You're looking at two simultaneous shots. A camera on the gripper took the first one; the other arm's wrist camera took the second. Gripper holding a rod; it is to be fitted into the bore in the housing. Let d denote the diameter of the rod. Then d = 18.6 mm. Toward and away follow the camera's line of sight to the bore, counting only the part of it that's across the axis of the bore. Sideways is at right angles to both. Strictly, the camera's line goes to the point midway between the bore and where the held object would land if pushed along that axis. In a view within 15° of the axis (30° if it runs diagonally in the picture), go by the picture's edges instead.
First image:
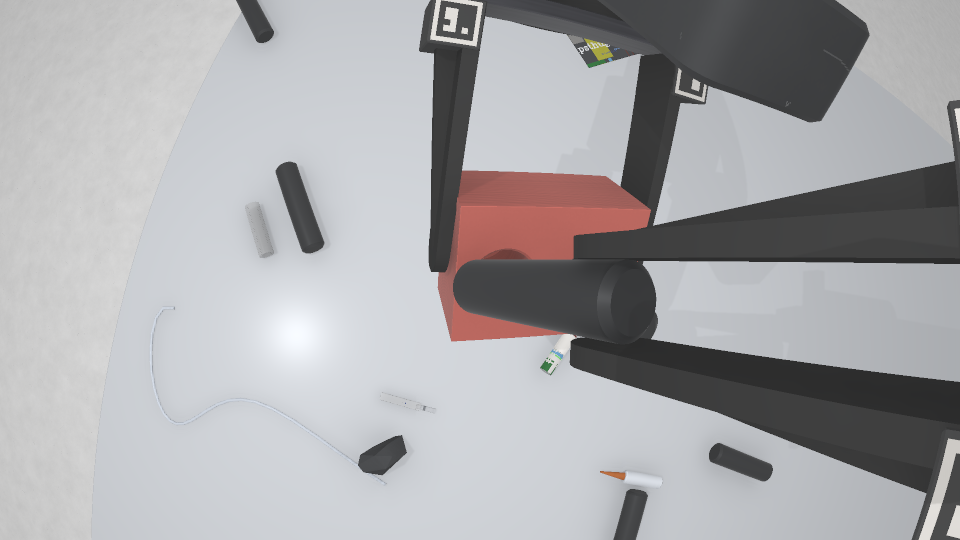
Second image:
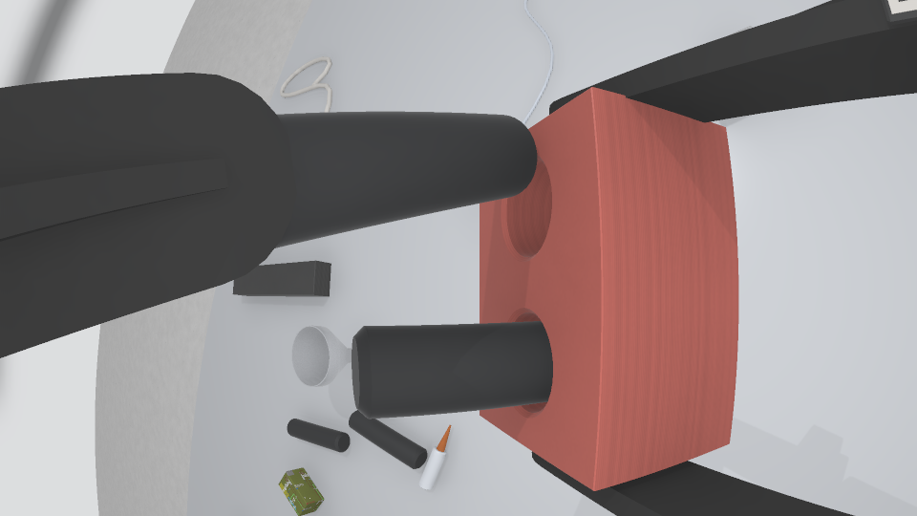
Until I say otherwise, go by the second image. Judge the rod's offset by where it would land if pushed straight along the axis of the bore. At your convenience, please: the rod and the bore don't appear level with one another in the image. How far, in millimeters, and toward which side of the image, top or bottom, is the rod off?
Toward the top, 10.9 mm

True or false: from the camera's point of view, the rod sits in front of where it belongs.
False

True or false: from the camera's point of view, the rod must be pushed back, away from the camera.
False

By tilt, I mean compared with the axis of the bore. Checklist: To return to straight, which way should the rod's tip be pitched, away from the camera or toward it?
The tip should be pitched 30° toward the camera.

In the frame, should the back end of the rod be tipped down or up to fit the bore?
up

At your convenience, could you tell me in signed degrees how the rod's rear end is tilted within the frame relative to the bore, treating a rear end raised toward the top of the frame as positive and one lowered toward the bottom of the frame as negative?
-8°

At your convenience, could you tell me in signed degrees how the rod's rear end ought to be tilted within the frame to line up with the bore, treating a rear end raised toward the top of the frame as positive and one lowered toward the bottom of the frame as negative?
+8°
